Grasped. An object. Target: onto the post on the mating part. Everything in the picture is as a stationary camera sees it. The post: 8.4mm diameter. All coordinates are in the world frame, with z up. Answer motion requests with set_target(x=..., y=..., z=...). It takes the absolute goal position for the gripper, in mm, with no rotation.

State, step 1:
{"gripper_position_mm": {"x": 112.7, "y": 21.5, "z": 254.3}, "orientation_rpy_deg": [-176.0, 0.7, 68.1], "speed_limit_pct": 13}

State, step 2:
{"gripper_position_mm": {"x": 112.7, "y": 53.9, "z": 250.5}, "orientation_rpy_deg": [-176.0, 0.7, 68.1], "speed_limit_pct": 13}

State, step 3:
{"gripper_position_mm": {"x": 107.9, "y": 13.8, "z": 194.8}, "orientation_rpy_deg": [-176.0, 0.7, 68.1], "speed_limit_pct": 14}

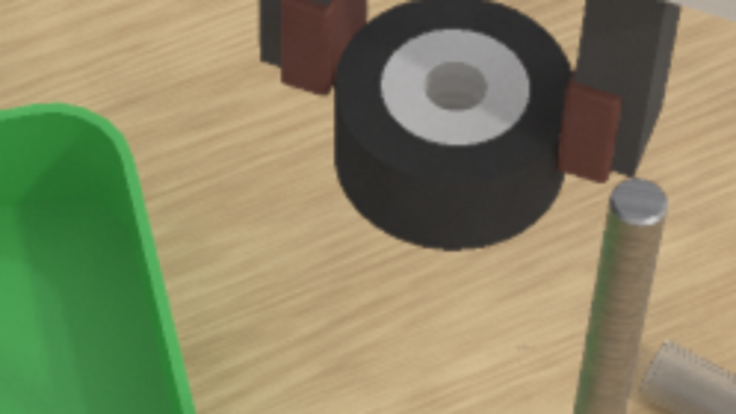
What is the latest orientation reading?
[-176.0, 0.7, 68.1]

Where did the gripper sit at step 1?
{"x": 112.7, "y": 21.5, "z": 254.3}

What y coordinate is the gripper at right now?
13.8 mm

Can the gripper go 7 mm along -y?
set_target(x=107.9, y=6.8, z=194.8)
